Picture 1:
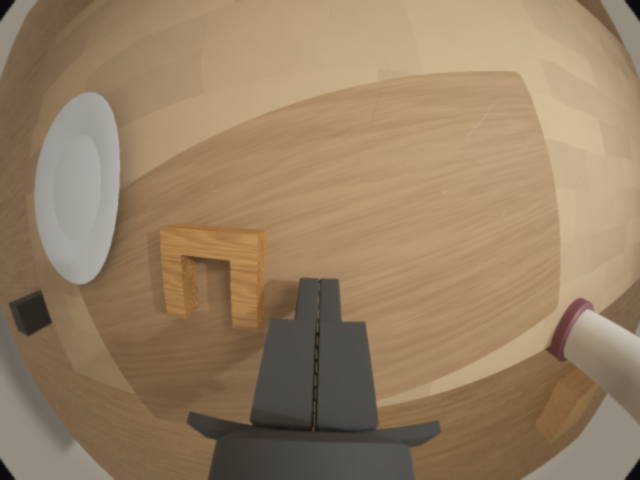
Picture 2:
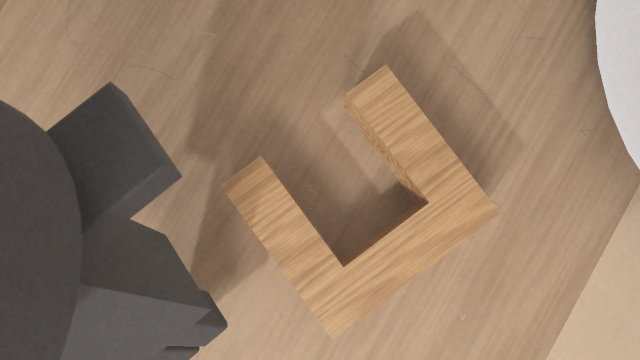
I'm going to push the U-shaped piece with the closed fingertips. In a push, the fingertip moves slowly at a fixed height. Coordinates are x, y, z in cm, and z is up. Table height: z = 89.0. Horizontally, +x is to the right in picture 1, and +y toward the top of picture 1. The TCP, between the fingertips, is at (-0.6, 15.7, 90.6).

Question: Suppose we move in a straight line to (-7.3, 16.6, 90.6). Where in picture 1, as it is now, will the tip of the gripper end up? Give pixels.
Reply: (223, 272)

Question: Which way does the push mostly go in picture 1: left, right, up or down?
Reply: left

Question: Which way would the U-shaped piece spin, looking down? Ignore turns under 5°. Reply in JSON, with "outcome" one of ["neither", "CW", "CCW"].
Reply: {"outcome": "neither"}

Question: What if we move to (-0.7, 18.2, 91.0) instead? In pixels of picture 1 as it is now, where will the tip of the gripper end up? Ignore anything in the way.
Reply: (317, 251)

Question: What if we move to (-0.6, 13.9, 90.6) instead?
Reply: (319, 311)

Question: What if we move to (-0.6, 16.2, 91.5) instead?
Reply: (319, 284)

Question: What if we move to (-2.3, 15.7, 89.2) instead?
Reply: (295, 280)

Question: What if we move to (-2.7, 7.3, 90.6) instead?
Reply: (293, 380)

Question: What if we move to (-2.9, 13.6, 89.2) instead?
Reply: (289, 306)
